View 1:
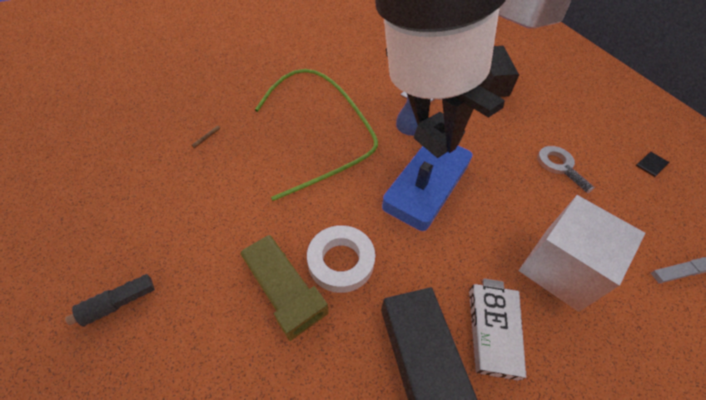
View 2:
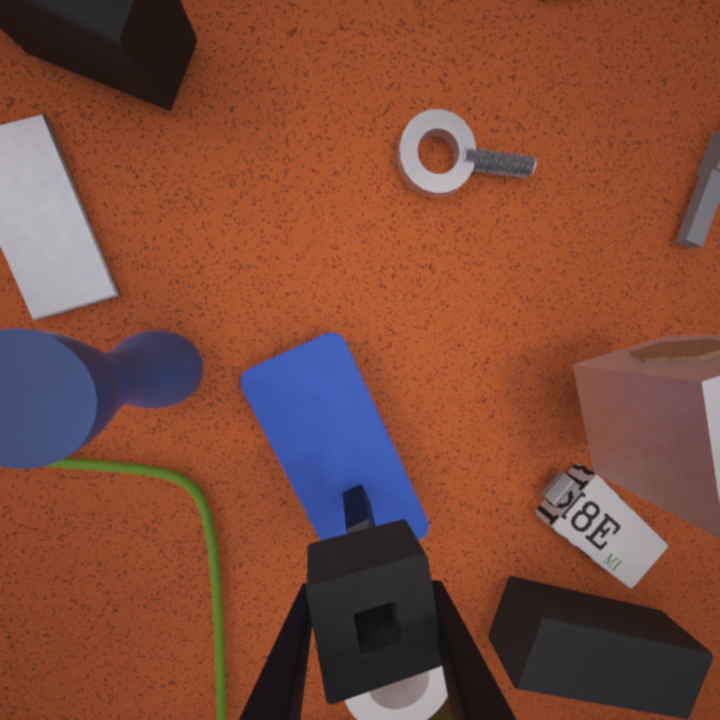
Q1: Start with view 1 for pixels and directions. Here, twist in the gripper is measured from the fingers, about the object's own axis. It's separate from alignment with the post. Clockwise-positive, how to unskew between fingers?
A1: +8°
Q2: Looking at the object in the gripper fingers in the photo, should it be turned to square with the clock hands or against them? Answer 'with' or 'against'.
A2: with
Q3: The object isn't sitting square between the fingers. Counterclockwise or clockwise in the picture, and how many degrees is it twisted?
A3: Counterclockwise, 8°
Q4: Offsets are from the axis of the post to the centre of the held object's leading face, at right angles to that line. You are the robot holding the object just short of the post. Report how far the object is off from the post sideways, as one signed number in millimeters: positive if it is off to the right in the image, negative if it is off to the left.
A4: +2 mm
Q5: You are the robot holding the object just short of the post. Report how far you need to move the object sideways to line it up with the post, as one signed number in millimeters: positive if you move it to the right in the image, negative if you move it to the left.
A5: -2 mm
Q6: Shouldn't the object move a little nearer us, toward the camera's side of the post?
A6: Yes
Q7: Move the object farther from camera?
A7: No
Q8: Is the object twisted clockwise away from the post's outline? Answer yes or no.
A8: Yes
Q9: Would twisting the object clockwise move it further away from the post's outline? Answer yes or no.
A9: Yes
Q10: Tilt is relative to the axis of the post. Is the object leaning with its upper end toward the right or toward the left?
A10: Its upper end is leaning toward the right.
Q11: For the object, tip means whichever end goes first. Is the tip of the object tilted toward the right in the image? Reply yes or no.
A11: no
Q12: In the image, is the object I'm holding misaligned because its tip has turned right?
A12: No
